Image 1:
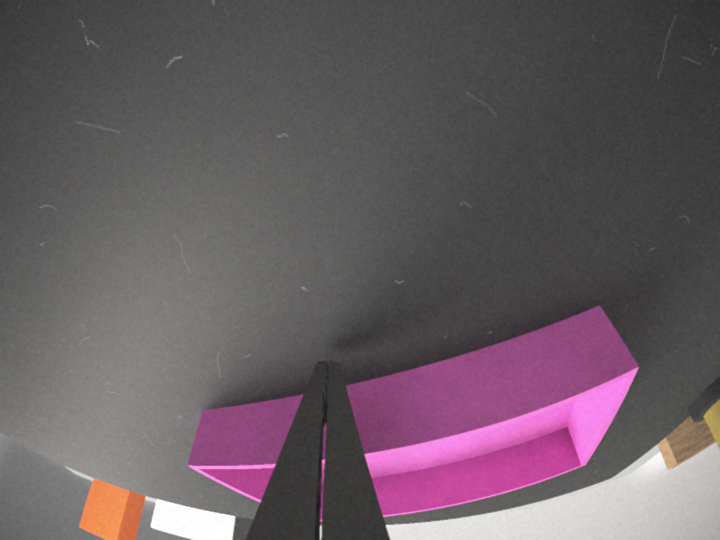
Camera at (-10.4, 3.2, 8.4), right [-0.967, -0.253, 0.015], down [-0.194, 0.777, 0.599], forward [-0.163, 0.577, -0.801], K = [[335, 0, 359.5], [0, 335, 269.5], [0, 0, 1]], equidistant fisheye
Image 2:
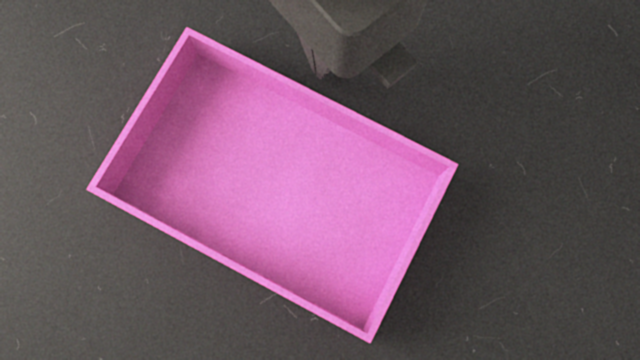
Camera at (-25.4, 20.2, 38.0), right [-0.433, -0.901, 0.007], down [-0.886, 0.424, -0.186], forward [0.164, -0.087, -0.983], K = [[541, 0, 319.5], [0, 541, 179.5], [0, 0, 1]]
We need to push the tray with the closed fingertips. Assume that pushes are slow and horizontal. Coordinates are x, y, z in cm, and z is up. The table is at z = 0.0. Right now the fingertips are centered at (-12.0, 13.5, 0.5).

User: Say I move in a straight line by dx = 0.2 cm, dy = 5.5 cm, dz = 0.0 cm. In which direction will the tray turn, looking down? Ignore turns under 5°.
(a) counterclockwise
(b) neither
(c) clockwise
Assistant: a
